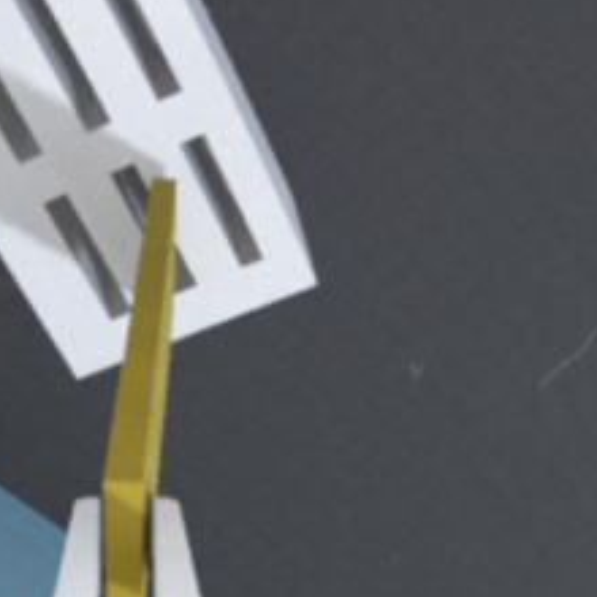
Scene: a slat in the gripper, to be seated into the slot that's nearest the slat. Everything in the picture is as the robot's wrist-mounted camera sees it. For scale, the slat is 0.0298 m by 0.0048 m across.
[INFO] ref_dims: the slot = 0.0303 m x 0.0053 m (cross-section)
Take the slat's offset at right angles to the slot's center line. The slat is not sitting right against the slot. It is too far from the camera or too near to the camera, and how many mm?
Too far from the camera, by 2.4 mm.
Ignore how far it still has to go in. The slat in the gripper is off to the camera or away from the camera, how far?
Away from the camera, 2.4 mm.
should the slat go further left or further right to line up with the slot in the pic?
further left
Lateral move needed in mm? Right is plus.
-1.5 mm
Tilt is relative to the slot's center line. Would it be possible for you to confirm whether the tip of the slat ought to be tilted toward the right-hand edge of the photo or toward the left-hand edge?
It ought to be tilted toward the left-hand edge.
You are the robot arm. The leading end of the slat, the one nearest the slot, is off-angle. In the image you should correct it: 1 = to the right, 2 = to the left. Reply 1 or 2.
2
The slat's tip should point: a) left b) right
a
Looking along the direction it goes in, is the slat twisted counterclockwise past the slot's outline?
No.
